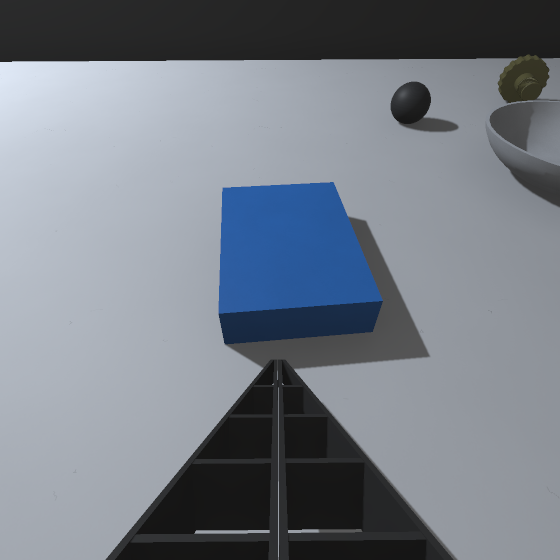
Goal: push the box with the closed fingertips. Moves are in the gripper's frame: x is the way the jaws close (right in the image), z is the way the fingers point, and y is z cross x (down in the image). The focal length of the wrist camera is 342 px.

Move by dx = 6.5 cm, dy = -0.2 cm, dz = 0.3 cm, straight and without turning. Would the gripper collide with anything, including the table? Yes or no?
No

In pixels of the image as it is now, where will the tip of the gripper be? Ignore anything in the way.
[426, 362]
